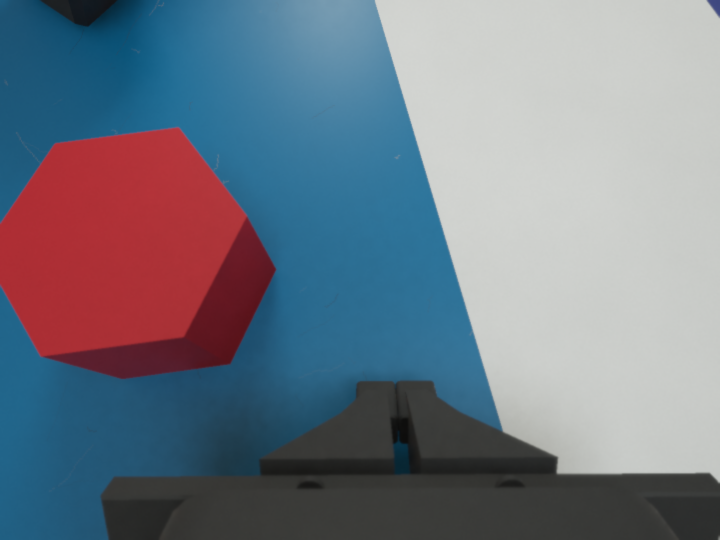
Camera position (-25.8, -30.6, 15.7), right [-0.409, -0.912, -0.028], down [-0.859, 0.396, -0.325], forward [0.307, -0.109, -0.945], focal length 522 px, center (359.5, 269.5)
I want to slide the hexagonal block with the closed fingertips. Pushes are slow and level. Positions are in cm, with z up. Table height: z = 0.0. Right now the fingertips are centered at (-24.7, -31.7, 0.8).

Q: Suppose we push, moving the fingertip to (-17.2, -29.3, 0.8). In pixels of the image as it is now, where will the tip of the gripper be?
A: (223, 205)

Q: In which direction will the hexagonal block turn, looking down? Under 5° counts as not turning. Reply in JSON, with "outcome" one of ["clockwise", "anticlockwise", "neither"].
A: {"outcome": "anticlockwise"}
